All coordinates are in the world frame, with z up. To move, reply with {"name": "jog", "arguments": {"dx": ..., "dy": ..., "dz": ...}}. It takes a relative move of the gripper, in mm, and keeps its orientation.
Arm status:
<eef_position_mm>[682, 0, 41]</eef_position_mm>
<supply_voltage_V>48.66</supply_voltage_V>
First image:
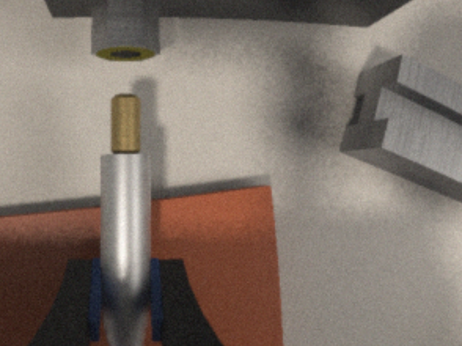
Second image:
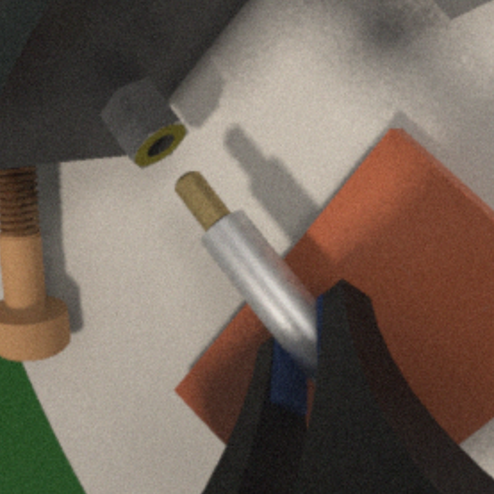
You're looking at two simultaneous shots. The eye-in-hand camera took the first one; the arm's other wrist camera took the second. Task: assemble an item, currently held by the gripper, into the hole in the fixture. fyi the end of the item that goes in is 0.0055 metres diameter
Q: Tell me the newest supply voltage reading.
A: 48.66 V
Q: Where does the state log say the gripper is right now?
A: [682, 0, 41]
